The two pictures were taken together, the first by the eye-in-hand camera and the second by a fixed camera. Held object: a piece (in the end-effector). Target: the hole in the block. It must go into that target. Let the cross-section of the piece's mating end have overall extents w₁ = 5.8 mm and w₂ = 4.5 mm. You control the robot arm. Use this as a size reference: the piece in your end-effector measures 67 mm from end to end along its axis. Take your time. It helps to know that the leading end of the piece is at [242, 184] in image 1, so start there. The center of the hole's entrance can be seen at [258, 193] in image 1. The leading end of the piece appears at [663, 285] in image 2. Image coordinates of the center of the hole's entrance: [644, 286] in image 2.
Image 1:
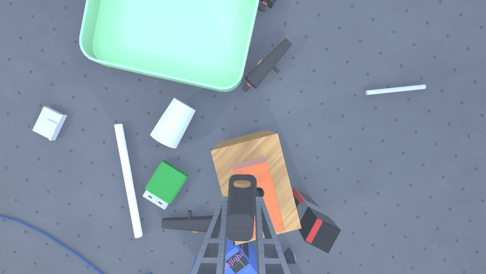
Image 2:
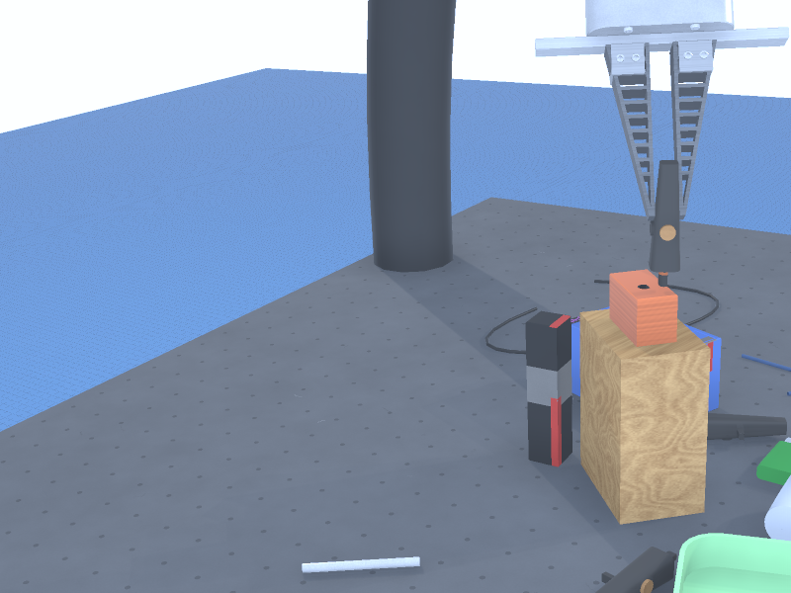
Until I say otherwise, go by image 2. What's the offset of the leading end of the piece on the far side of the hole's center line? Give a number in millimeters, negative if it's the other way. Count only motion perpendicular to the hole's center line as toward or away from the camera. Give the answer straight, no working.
-4.7

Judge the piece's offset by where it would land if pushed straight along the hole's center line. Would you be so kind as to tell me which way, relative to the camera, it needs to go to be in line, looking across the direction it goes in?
Away from the camera

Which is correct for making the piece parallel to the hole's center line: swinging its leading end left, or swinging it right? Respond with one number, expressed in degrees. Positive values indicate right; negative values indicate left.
1

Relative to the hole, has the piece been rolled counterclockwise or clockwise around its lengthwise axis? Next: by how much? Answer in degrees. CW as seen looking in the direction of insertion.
15 degrees clockwise

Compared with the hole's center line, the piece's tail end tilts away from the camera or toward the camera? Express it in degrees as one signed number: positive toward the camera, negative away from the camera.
1
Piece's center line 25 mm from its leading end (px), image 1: [242, 195]
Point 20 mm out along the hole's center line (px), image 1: [260, 203]
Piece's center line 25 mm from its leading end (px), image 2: [665, 240]
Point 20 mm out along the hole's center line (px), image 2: [644, 251]
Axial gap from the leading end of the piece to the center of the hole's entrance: 2.7 mm
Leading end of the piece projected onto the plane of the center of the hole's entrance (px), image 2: [663, 290]
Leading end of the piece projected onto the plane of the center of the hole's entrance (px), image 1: [242, 183]
